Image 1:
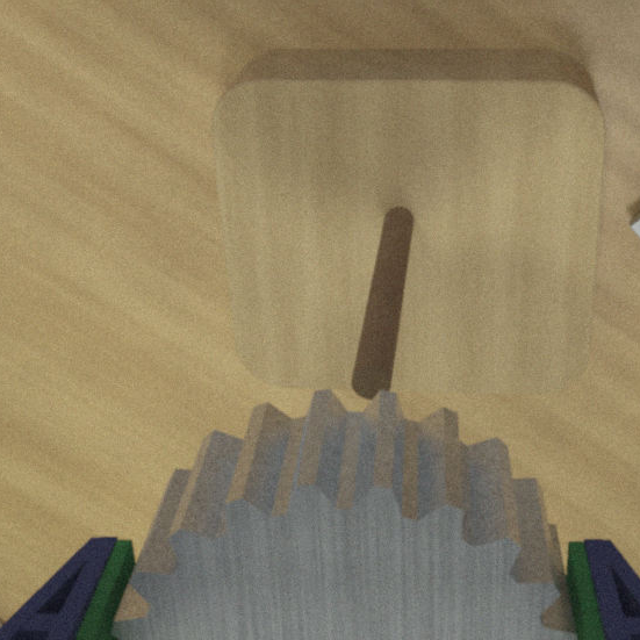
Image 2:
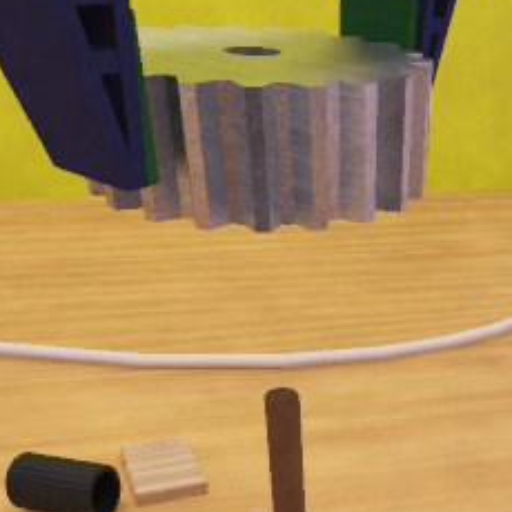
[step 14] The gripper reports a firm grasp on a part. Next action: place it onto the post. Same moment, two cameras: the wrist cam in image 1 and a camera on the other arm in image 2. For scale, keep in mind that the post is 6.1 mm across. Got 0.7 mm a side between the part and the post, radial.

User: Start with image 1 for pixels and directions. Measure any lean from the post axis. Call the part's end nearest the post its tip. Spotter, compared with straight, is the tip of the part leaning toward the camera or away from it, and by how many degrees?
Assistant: Away from the camera, 4°

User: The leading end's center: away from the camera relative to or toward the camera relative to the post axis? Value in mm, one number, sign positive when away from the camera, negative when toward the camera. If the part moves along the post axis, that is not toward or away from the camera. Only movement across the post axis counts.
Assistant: -1

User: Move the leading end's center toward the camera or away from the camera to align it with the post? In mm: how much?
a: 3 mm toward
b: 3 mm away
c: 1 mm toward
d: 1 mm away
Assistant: d

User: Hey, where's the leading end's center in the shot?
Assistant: [355, 561]

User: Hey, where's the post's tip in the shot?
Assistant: [370, 385]

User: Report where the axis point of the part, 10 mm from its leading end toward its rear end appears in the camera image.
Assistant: [349, 629]

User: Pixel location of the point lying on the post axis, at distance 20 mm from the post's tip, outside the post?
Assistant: [355, 476]

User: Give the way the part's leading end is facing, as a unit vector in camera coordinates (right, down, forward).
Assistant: [0.01, -0.37, 0.93]

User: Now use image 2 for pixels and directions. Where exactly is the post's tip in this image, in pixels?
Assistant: [281, 393]

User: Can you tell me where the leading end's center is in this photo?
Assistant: [261, 176]

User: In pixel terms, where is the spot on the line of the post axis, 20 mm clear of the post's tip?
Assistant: [274, 277]

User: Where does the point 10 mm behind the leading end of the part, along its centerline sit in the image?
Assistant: [256, 99]

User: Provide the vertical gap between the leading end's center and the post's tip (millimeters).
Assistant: 35

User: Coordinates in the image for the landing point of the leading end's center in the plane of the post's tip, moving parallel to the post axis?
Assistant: [276, 398]

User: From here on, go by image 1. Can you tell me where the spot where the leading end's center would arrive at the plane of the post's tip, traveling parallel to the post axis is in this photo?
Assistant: [382, 382]

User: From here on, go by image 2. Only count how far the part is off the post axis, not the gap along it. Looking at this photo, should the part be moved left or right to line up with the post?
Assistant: It should be moved right.

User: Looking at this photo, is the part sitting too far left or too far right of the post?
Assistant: It's sitting too far left.
